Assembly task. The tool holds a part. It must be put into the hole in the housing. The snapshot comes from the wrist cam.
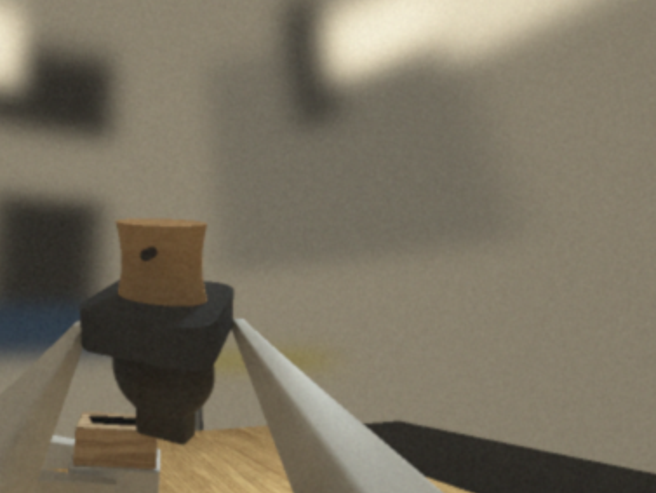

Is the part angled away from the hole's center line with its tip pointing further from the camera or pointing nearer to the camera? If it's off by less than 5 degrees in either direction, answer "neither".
further
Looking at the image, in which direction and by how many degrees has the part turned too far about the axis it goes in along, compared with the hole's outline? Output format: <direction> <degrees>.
clockwise 22
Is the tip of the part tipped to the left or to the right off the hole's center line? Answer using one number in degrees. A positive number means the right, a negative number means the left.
4
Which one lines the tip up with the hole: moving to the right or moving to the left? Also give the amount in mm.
left, 16.5 mm
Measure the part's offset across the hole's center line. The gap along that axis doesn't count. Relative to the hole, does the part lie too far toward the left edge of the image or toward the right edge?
It lies too far toward the right edge.
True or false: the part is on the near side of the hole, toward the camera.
True
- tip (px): [162, 433]
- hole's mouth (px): [118, 420]
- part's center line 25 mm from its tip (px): [162, 368]
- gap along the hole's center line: 1.0 mm
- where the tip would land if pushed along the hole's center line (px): [162, 436]
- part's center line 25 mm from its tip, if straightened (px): [167, 361]
